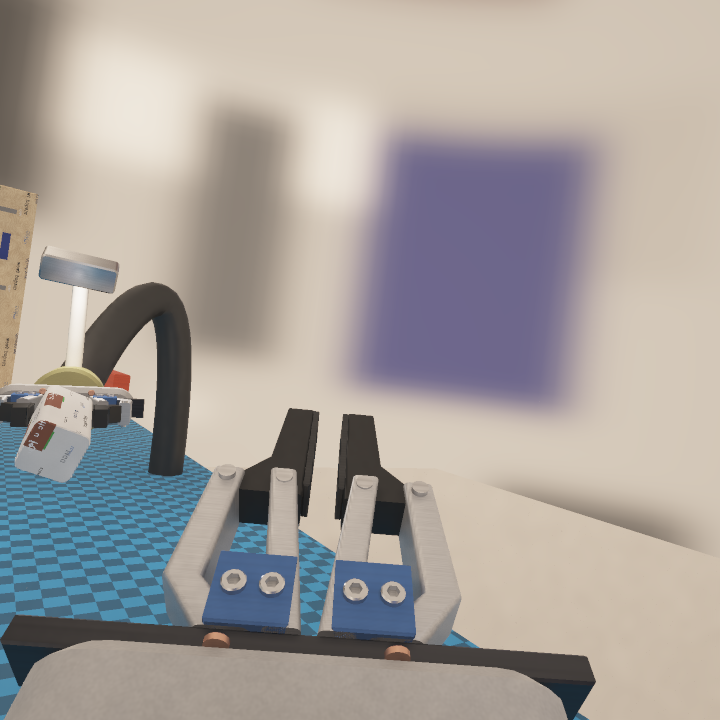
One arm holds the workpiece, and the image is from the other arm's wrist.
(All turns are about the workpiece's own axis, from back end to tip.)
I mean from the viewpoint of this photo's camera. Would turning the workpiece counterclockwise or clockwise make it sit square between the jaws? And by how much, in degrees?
23° counterclockwise
